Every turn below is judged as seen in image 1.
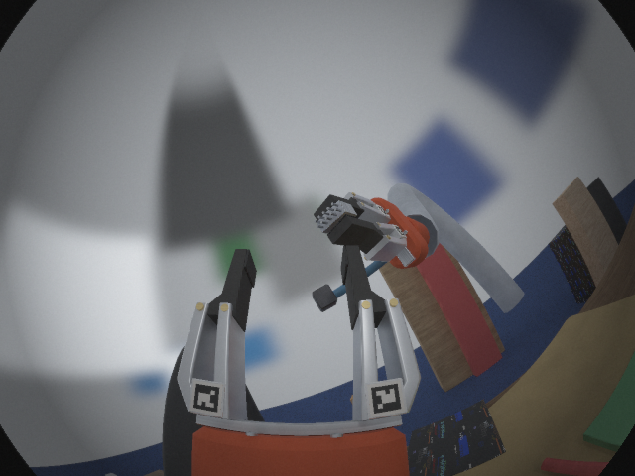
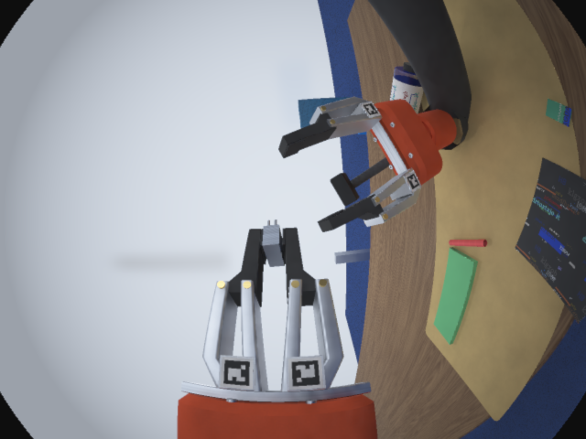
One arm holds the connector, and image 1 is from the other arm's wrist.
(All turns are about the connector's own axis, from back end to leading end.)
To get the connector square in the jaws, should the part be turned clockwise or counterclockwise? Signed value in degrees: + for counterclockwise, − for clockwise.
+5.7

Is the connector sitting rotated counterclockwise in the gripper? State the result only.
no
